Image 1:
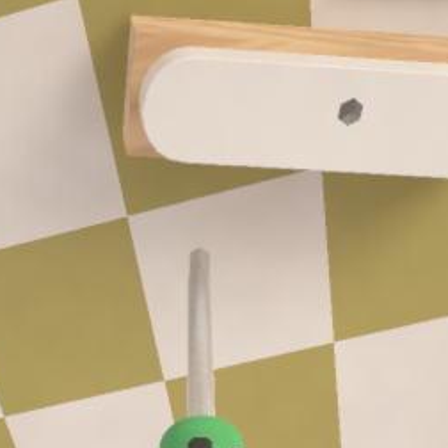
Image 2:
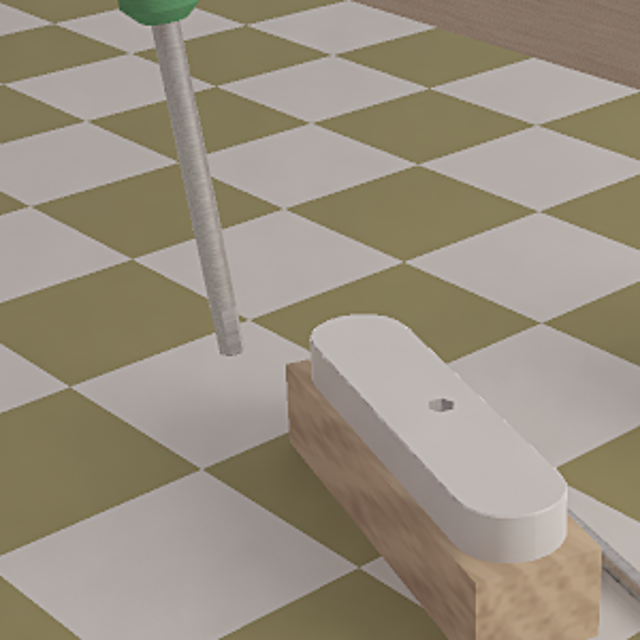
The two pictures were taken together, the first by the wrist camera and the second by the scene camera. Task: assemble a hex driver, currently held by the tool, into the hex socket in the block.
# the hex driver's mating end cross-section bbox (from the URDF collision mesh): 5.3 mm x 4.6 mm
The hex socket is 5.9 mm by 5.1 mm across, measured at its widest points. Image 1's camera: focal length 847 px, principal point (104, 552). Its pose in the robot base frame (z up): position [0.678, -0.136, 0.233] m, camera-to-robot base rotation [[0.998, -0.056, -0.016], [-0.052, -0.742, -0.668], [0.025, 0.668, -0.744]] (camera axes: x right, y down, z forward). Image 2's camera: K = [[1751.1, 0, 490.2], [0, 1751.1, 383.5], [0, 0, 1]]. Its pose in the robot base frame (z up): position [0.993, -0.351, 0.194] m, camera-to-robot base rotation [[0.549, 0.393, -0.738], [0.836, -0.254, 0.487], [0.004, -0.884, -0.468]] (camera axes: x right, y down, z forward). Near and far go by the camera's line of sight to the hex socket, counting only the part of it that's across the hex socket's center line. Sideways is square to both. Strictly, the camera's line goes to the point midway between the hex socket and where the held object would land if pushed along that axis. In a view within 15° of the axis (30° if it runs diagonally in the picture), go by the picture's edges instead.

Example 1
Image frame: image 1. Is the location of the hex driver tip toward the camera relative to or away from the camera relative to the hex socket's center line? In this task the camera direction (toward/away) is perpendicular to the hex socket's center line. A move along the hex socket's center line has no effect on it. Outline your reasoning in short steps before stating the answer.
Image 1: leading end at (199, 257), hex socket at (350, 112)
Image 2: leading end at (232, 351), hex socket at (440, 405)
Let g be the gap along the axis, d the offset away from image 1's camera, and s the offset to the right in image 1
s ≈ -43.3 mm
In image 1 it looks -1.7 mm out along the axis: 0.36 g + 0.9 d + 0.25 s = -1.7
In image 2 it looks 11.3 mm out along the axis: 0.88 g - 0.42 d - 0.23 s = 11.3
Solving: g = 5.3 mm, d = 8.0 mm
=> Away
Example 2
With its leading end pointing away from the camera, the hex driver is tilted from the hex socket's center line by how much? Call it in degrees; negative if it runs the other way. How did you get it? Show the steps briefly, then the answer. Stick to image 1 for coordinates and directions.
Leading end at (199, 257)
50 mm back along its center line: (200, 380)
If it were straight, that would be at (226, 360)
The difference has a component of 5.1 px away from the camera
At about 4.41 px/mm, that's 5.1 / 4.41 = 1.2 mm
Its rear end leans asin(1.2 / 50) = 1° that way, so its leading end points toward the camera
=> -1
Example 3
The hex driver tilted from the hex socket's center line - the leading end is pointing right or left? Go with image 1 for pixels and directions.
Right
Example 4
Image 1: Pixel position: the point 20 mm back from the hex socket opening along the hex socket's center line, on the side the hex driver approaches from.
(373, 139)
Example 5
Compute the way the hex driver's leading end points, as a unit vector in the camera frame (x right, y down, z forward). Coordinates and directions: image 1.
[0.07, -0.73, 0.68]
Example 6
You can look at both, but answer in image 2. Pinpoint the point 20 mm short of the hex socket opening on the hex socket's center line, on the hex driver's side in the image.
(439, 313)
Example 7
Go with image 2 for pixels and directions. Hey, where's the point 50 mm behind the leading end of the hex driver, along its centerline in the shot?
(183, 113)
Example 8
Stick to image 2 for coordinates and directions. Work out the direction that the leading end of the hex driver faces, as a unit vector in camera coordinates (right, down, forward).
[0.12, 0.89, 0.43]
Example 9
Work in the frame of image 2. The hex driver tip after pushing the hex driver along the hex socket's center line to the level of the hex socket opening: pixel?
(234, 375)
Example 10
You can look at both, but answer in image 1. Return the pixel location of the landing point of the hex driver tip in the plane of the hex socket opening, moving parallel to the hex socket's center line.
(196, 248)
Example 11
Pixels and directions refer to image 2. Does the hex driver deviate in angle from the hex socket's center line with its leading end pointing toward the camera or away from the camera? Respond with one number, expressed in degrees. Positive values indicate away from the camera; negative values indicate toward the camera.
-3
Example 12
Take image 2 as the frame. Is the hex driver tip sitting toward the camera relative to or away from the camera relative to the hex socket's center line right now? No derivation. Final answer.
Away
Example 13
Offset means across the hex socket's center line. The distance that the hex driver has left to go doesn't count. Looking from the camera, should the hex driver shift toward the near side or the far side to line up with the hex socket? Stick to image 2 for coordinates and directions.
Near side
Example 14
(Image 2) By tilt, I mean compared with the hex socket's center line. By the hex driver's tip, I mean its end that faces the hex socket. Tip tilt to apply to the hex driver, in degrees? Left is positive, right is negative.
+7°
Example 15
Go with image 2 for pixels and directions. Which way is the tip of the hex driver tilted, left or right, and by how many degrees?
Right, 7 degrees
